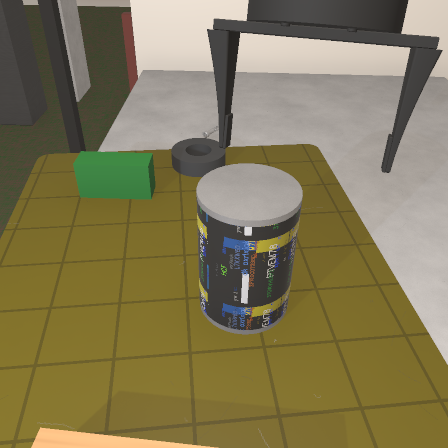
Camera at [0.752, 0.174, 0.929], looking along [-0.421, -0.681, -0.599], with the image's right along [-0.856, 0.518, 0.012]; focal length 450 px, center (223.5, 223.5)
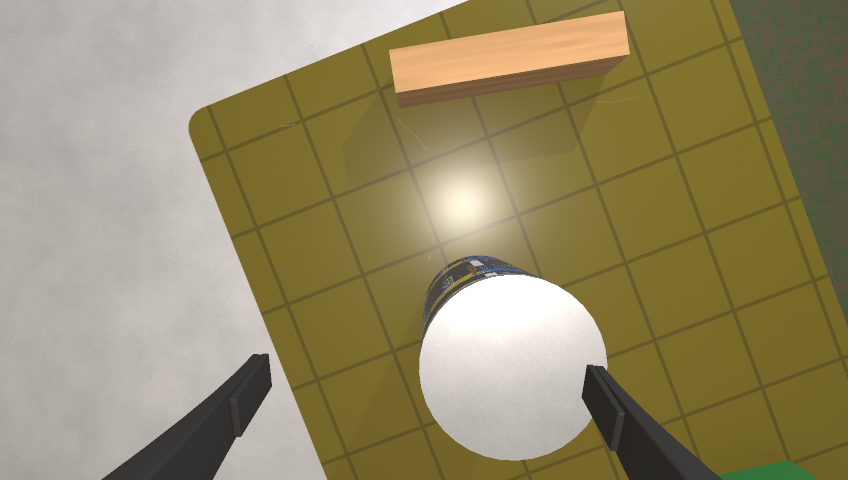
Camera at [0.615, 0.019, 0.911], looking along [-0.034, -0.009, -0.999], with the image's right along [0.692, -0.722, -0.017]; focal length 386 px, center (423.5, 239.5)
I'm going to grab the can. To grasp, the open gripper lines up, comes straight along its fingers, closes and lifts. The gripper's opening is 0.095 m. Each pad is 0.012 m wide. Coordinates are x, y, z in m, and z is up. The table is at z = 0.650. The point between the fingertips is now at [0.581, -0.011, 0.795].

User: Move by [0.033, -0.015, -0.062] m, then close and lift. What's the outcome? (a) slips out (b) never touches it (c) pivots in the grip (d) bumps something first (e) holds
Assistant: e
